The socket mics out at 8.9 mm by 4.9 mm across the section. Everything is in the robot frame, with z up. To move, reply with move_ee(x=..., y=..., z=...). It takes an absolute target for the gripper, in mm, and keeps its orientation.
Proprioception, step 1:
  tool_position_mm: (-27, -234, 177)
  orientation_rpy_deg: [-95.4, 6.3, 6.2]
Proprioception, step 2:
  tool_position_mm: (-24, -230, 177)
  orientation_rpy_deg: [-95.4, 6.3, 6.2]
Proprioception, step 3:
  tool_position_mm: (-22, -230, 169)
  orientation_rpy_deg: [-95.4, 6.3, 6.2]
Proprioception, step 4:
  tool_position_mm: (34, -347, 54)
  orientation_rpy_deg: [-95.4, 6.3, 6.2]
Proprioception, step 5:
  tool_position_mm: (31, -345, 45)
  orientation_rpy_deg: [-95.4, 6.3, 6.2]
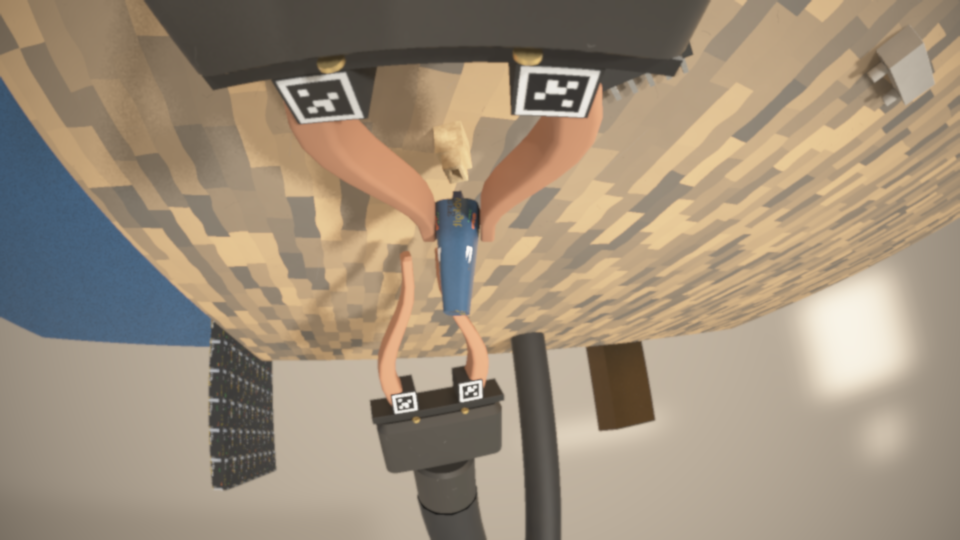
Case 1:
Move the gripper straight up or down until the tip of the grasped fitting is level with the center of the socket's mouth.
move_ee(x=31, y=-345, z=36)
